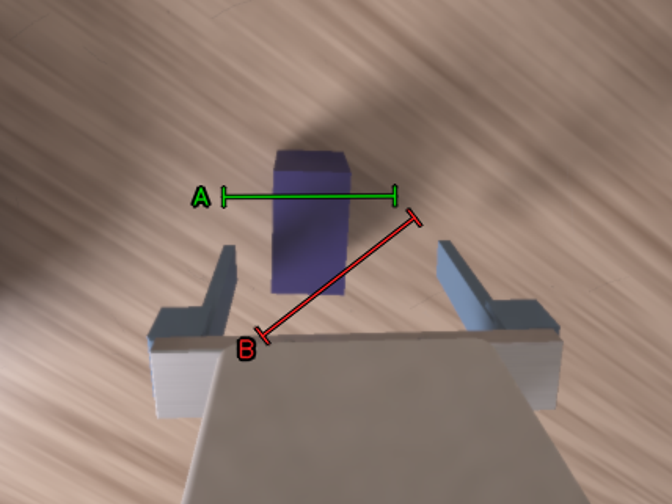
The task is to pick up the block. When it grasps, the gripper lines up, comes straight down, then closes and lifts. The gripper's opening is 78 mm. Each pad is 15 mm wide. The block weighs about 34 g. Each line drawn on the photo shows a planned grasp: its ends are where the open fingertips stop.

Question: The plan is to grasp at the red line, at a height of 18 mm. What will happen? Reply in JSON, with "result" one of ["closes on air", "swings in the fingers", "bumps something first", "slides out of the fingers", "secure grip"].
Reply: {"result": "slides out of the fingers"}
